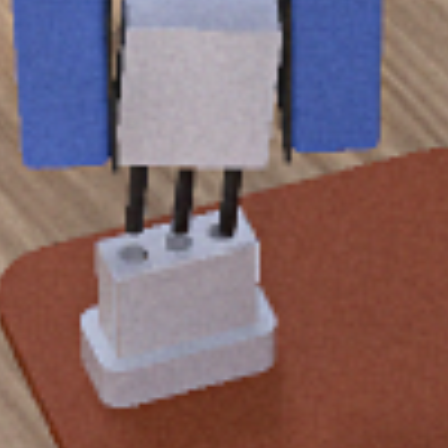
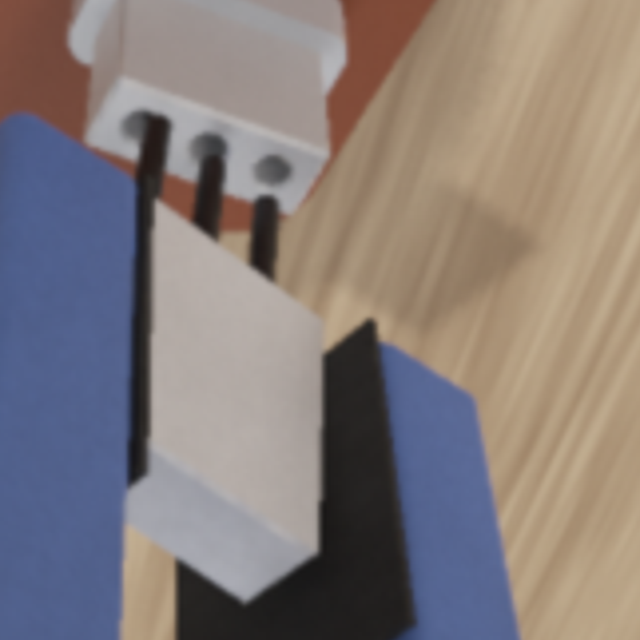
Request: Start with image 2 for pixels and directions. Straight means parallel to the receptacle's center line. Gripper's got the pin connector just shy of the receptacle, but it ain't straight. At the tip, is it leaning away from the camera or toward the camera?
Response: Away
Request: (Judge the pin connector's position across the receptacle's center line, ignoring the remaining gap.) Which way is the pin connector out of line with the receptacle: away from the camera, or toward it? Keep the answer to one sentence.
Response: It is out of line toward the camera.
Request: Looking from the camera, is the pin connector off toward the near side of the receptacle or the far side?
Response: Near side
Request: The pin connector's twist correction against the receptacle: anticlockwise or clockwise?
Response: The twist correction is anticlockwise.
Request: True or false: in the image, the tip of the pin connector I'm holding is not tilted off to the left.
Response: True
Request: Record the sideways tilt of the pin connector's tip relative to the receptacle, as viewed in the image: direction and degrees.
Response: Right, 4°
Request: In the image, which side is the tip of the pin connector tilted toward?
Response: Right
